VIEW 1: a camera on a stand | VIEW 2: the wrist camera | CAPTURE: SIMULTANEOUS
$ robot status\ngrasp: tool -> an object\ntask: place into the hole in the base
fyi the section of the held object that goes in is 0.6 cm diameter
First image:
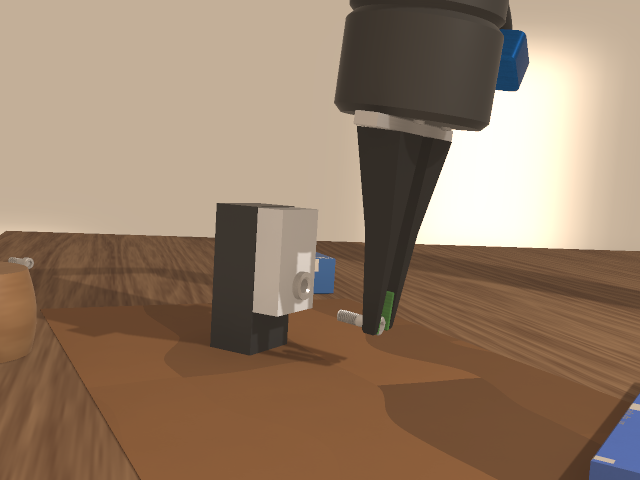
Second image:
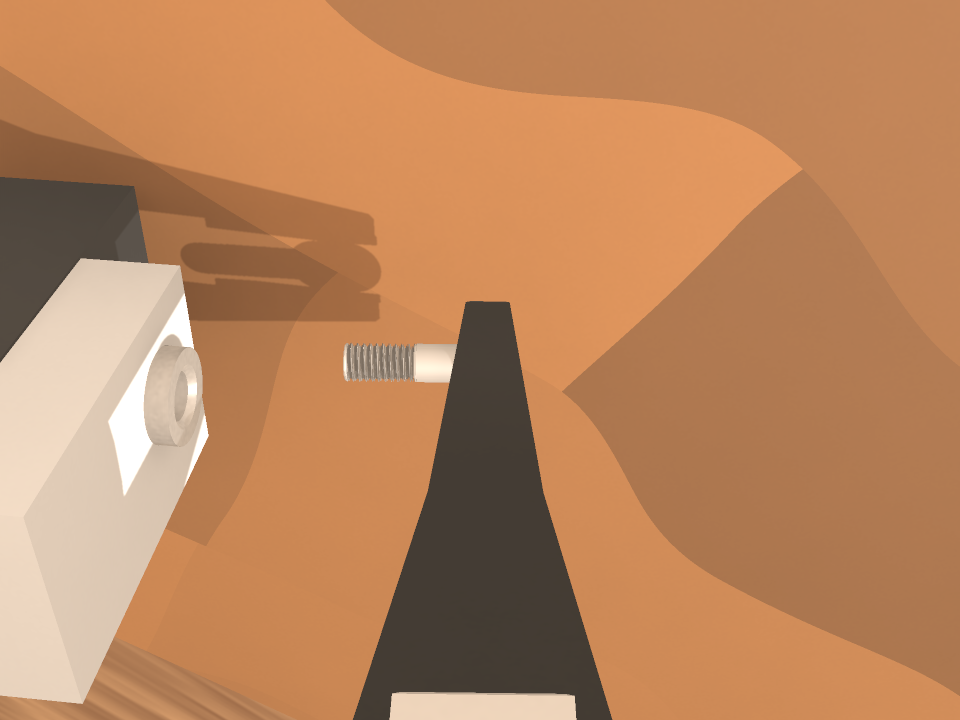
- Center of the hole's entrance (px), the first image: [305, 286]
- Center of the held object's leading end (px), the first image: [339, 314]
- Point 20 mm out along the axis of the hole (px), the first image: [339, 291]
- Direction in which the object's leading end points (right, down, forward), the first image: [-0.86, -0.19, 0.47]
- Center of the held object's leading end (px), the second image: [345, 362]
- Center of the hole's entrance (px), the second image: [185, 396]
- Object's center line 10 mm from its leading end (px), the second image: [411, 362]
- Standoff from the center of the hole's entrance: 21 mm
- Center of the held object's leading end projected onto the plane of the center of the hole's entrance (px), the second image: [210, 351]
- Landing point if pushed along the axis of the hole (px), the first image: [304, 308]
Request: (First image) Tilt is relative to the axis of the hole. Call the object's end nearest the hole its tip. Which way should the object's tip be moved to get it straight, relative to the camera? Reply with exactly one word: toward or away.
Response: away
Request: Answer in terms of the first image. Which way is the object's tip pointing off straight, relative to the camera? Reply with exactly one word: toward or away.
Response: toward
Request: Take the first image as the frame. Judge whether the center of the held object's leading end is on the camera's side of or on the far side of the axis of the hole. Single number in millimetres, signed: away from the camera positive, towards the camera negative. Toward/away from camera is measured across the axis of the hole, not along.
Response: +2
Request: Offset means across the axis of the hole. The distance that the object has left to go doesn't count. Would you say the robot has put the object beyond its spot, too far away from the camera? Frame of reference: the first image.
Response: Yes
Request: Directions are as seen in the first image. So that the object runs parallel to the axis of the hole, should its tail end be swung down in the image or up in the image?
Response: Up
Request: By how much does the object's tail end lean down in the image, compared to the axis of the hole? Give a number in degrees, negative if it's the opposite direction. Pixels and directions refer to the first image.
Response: +4.9
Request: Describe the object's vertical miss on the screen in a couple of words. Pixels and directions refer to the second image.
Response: Too far up
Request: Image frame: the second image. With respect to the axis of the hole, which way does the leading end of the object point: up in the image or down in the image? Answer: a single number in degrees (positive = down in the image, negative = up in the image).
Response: +3.9
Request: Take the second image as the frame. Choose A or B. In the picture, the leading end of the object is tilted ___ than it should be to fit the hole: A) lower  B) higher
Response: A
